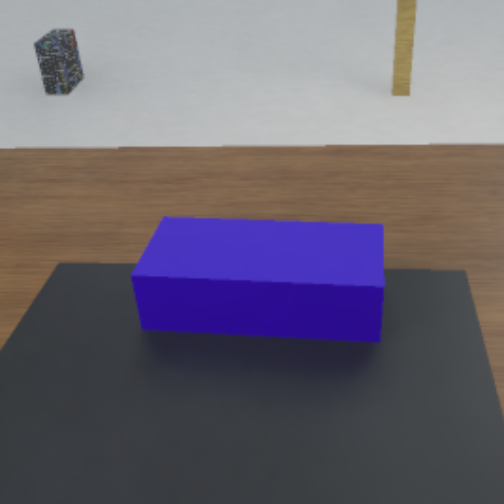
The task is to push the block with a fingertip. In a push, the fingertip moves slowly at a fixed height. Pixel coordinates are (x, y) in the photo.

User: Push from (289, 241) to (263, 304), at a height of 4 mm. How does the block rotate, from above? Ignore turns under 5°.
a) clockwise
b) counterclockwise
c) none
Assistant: c
